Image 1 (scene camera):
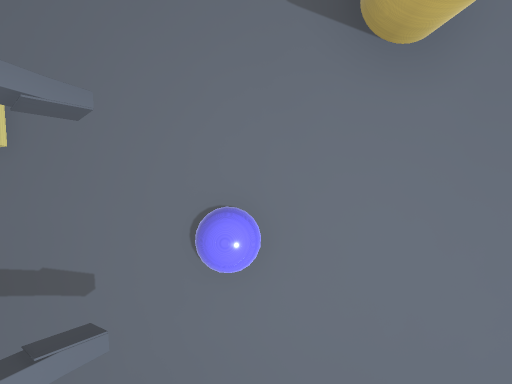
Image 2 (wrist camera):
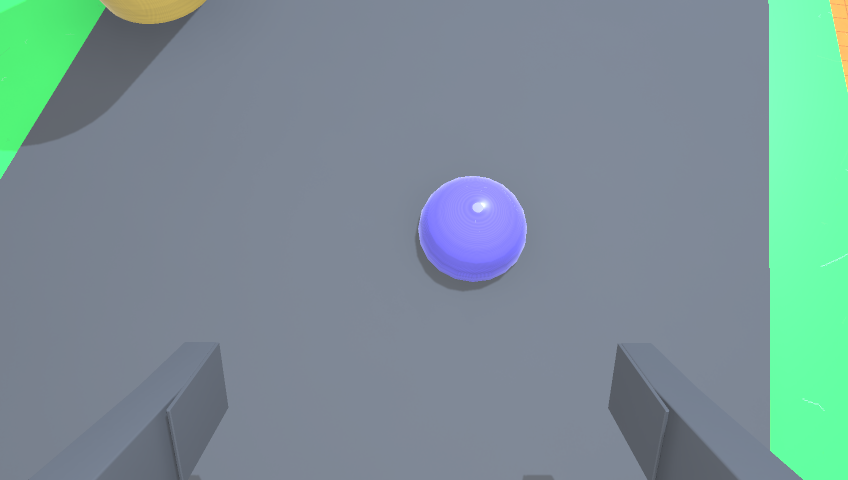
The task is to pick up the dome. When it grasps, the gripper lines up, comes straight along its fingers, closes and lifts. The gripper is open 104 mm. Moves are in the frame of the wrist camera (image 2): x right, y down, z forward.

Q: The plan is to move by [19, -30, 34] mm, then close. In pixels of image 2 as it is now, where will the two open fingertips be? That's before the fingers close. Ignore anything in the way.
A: [320, 258] and [630, 259]

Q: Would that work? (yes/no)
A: no
